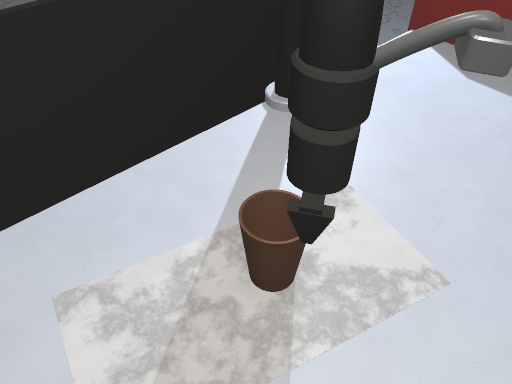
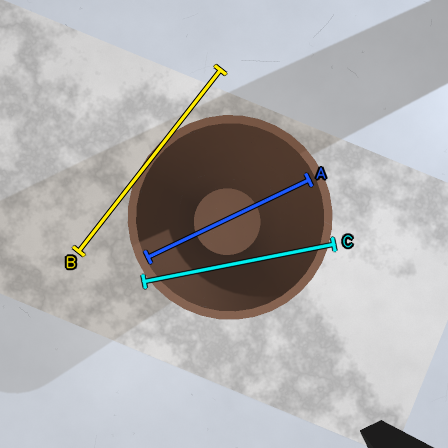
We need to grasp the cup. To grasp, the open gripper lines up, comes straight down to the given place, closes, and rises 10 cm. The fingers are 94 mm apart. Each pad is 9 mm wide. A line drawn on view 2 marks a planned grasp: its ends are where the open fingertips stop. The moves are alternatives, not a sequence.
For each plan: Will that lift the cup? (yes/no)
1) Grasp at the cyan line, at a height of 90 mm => yes
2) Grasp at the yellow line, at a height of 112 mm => no
